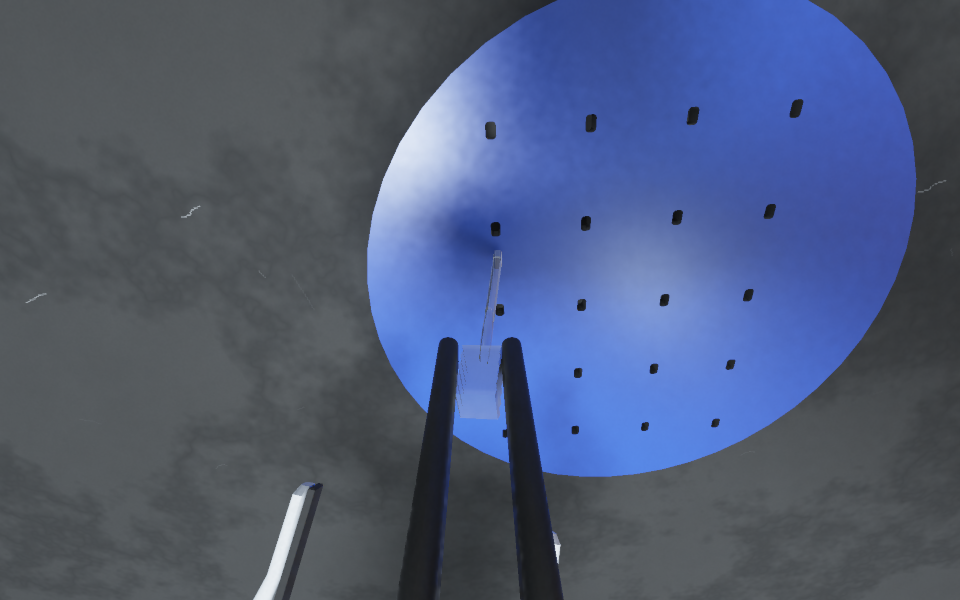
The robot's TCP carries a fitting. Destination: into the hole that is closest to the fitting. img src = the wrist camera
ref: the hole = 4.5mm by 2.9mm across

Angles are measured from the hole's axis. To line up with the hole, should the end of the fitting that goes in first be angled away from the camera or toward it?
away

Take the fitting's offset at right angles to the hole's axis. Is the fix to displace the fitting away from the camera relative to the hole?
No

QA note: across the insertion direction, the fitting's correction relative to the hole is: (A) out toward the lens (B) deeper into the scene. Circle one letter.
A

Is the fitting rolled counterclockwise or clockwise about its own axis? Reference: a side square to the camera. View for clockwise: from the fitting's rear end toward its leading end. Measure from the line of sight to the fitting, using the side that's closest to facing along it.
Counterclockwise

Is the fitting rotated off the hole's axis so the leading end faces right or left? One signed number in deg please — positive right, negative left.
+8

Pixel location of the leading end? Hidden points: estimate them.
(498, 255)

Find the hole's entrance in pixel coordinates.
(495, 229)

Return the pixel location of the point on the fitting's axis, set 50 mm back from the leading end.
(479, 389)

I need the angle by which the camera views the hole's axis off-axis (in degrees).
17°

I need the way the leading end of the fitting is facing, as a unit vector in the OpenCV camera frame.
[0.11, -0.66, 0.74]

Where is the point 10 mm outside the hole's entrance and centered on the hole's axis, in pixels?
(496, 240)

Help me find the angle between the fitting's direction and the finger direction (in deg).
17°

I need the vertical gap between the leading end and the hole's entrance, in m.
0.0016 m

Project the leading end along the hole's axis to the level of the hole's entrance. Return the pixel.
(498, 253)

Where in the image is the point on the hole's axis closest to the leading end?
(495, 231)

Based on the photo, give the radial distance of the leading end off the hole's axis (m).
0.0077 m
